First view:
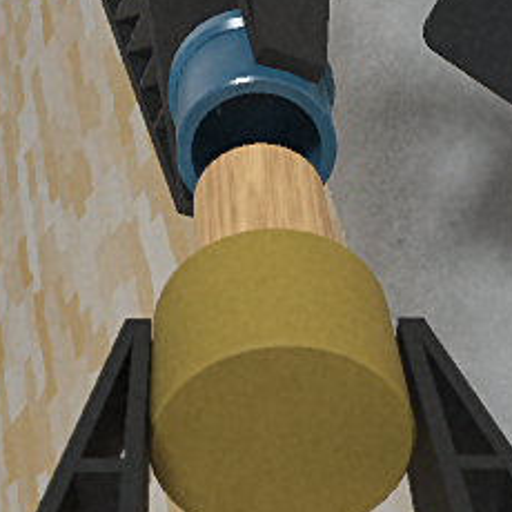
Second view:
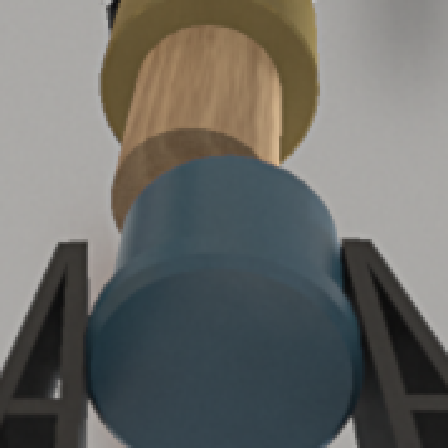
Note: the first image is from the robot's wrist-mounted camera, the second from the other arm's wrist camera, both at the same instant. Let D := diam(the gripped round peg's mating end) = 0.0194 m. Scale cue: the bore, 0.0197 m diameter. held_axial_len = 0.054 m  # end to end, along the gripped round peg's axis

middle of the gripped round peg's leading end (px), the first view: (259, 202)
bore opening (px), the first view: (256, 152)
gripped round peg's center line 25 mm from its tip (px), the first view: (268, 300)
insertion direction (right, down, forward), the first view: [-0.02, -0.57, 0.82]
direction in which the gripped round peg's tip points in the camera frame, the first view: [-0.02, -0.57, 0.82]
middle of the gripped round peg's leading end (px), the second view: (193, 203)
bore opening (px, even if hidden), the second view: (229, 250)
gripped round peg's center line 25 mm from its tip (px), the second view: (205, 110)
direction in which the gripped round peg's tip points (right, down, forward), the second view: [-0.10, 0.50, -0.86]
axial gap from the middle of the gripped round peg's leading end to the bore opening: 6.5 mm
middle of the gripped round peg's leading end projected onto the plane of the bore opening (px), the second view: (190, 232)
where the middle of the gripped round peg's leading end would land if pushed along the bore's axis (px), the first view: (257, 180)

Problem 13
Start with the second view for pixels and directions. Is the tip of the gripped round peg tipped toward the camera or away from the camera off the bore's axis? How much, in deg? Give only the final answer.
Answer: 0.1 degrees away

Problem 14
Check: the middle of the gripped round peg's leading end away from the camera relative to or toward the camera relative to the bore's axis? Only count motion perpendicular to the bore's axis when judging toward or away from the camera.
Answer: toward

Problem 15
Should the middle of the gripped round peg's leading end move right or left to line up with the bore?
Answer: right

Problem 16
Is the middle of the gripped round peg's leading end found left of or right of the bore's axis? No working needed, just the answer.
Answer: left

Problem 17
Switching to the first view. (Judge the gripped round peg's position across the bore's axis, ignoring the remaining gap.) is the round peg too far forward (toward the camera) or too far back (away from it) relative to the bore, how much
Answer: too far back, 4.9 mm

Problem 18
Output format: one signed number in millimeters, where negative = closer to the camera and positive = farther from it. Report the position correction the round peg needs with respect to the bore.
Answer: -4.9
